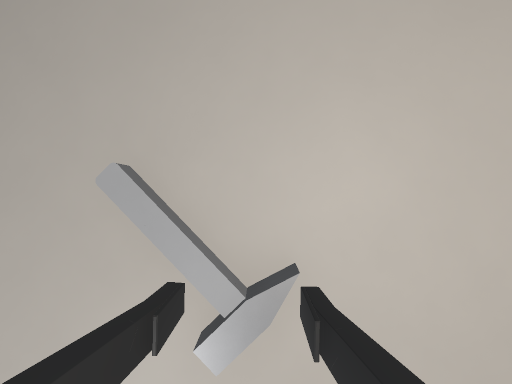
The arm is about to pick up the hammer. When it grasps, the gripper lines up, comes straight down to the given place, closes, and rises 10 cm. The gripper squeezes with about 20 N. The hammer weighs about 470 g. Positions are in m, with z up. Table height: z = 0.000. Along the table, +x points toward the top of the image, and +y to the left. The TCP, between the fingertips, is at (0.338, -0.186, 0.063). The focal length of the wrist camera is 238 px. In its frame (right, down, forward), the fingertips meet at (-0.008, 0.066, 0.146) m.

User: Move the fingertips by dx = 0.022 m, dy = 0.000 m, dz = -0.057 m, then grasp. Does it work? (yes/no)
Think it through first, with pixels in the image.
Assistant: Open fingertips: (206, 242) and (289, 245)
Their height above the table: 0.006 m
Way in: a finger hits the hammer at (199, 257).
Answer: no
